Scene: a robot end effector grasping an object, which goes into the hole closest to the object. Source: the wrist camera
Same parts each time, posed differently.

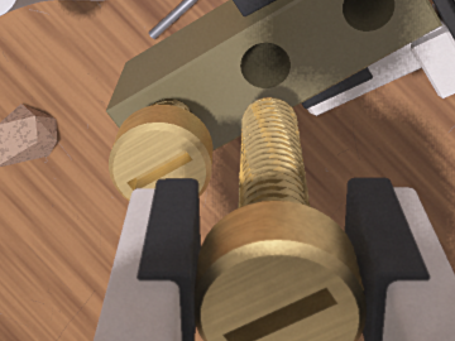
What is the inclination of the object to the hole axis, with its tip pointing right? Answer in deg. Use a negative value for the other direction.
2
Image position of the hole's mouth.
(265, 65)
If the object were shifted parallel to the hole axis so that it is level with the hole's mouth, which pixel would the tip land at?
(264, 77)
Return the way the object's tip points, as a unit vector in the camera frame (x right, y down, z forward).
[0.05, -0.31, 0.95]

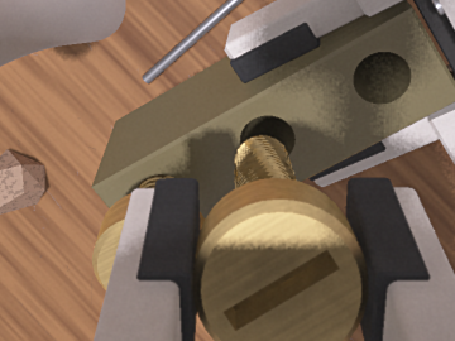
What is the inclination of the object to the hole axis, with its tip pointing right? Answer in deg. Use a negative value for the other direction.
-1
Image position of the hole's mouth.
(267, 140)
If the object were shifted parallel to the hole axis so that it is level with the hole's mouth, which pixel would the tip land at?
(260, 148)
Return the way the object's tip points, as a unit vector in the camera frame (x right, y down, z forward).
[0.02, -0.06, 1.00]
